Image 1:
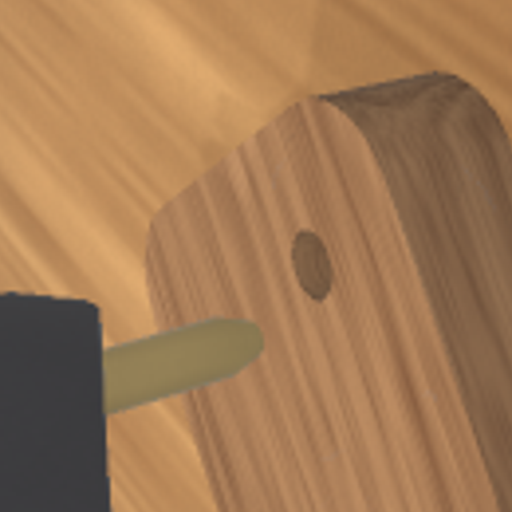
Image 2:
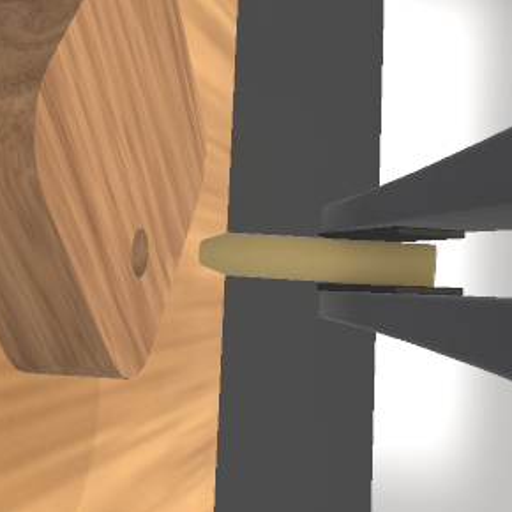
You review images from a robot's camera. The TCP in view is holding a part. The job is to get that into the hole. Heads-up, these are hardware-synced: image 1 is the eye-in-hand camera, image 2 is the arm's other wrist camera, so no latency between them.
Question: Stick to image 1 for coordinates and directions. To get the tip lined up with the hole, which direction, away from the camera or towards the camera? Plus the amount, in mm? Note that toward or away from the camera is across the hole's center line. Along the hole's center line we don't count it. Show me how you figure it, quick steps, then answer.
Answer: Image 1: tip at (253, 338), hole at (312, 265)
Image 2: tip at (202, 252), hole at (140, 253)
Let g be the gap along the axis, d the offset away from image 1's camera, and s the offset downward in image 1
s ≈ 4.6 mm
In image 1 it looks 6.1 mm out along the axis: 0.86 g + 0.51 d - 0.01 s = 6.1
In image 2 it looks -0.4 mm across the axis (down is positive): -0.65 d - 0.76 s = -0.4
Solving: g = 10.0 mm, d = -4.8 mm
=> 4.8 mm away
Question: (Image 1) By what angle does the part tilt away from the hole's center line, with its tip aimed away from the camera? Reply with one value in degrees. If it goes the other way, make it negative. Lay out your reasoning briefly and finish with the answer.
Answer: Tip at (253, 338)
10 mm back along its center line: (148, 369)
If it were straight, that would be at (145, 368)
The difference has a component of 2.4 px towards the camera
At about 5.32 px/mm, that's 2.4 / 5.32 = 0.5 mm
Its tail end leans asin(0.5 / 10) = 3° that way, so its tip points away from the camera
=> 3
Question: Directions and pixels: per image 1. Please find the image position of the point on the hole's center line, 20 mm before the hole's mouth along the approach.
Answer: (106, 319)
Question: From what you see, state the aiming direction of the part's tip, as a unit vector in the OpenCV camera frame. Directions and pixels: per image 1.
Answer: [0.84, -0.20, 0.51]
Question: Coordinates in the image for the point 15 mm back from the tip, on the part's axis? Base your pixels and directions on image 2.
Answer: (326, 260)
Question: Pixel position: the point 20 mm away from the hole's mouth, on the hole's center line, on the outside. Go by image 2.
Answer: (295, 259)
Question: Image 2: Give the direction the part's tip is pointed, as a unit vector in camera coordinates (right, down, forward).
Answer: [-0.99, -0.06, 0.15]
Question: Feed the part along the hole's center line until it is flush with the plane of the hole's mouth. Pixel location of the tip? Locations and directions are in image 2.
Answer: (121, 248)
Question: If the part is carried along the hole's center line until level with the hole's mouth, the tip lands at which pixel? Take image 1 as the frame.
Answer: (353, 309)
